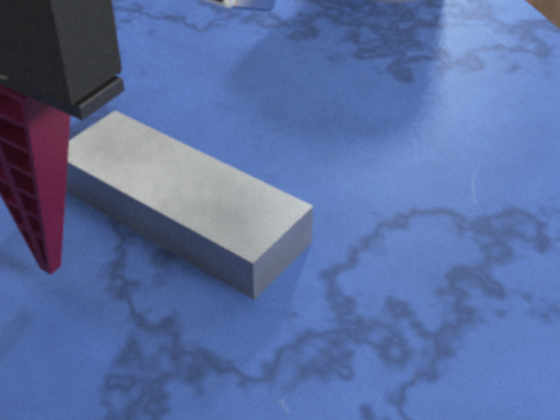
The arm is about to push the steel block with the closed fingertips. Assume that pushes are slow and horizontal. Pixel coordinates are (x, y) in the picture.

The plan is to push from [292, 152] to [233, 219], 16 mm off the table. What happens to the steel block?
It slides, and turns clockwise by about 20° (seen from above).
